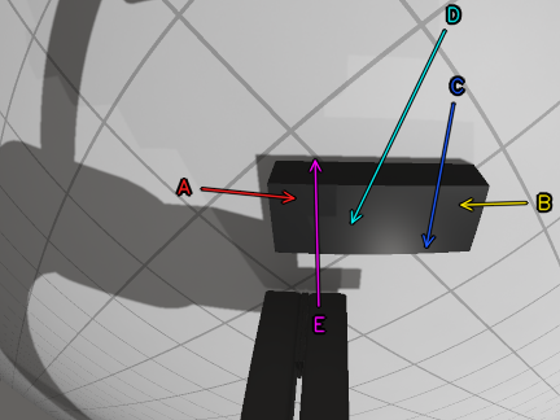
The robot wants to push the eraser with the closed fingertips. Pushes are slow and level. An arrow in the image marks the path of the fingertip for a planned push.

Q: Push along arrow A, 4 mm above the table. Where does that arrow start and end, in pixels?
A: From [202, 188] to [293, 198]

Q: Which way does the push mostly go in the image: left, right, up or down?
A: right

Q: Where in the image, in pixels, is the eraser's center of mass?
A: [377, 209]

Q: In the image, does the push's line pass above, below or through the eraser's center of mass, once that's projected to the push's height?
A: Through it

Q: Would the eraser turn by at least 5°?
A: No
